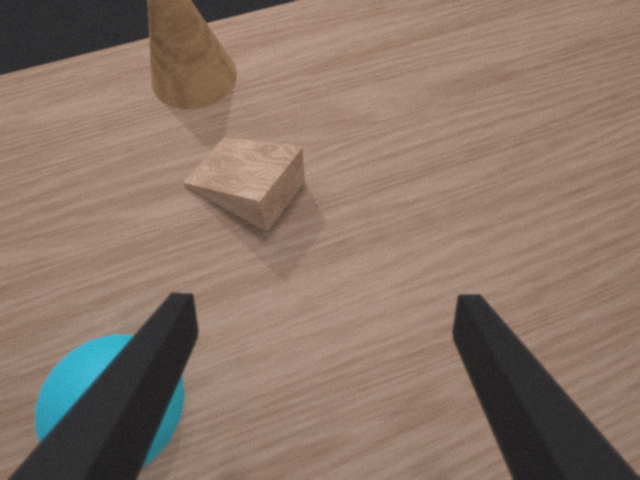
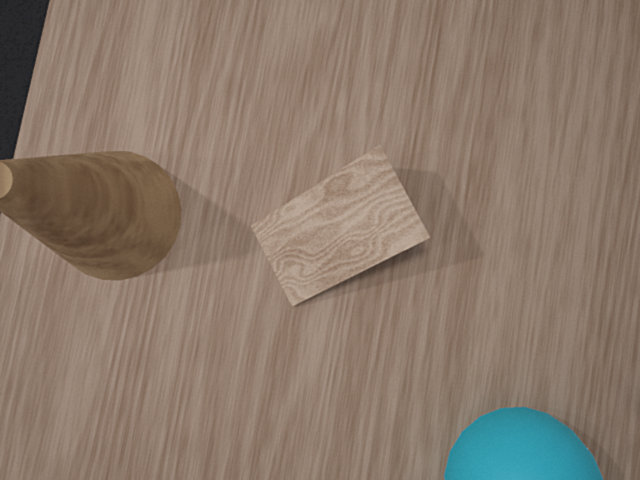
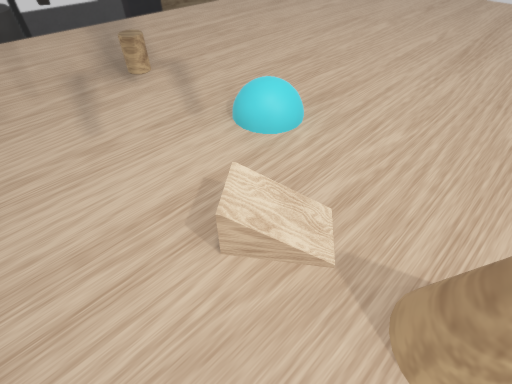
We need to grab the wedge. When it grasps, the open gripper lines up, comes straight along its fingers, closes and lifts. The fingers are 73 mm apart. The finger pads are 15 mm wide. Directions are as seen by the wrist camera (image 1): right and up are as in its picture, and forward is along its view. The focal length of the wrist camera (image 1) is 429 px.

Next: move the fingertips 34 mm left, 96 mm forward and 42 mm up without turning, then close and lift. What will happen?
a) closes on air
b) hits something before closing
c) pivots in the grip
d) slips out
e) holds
a

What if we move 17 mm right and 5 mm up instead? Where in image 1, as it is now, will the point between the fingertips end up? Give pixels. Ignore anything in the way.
[385, 297]

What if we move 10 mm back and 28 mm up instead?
[324, 213]
